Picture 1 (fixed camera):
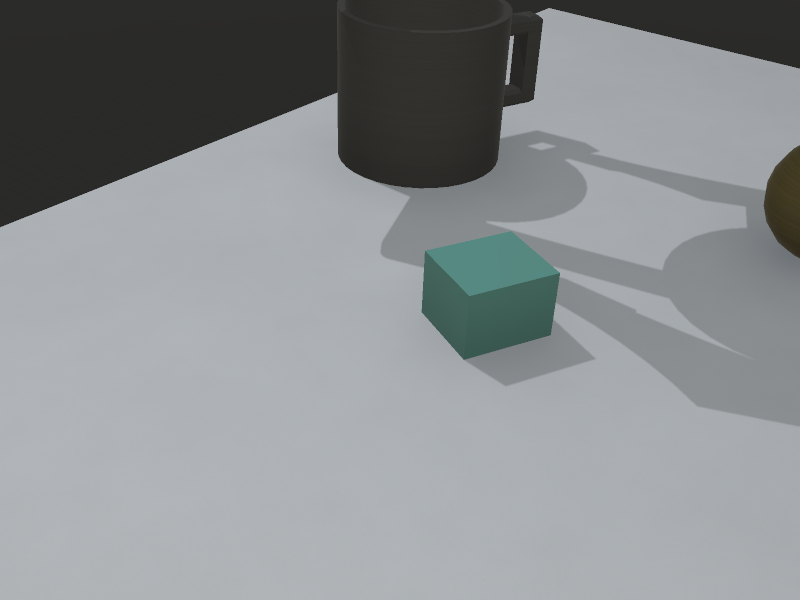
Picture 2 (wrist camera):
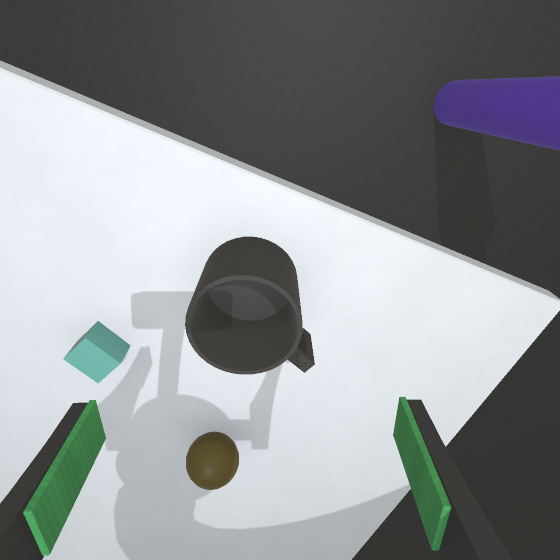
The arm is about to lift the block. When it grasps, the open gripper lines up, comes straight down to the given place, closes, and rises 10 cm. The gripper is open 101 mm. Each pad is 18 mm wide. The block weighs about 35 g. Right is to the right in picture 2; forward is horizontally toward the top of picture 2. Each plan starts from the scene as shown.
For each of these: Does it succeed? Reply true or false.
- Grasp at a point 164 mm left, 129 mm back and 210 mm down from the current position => true
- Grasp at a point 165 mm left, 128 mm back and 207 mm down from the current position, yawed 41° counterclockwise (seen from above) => true
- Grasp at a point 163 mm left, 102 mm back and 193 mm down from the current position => false
